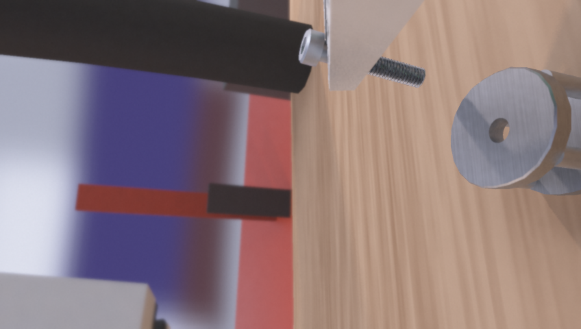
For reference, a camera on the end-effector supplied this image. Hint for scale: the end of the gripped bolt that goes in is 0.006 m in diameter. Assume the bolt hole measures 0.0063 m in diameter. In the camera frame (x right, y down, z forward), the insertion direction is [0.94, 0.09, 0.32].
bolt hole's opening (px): (498, 130)
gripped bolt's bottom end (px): (420, 78)
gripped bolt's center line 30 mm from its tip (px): (323, 51)
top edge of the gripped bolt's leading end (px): (423, 68)
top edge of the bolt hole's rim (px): (502, 117)
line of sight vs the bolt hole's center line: 45.1°
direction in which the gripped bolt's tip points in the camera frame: [0.96, 0.20, 0.20]
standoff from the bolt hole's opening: 8.3 mm
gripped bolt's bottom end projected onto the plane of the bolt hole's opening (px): (443, 82)

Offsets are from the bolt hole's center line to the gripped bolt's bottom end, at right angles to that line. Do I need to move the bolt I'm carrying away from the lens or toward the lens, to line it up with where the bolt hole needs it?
I need to move it toward the lens.

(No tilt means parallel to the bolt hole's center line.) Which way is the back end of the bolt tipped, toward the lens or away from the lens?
Away from the lens

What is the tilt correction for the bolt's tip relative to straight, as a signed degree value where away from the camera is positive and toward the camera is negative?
+8.2°
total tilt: 9.2°
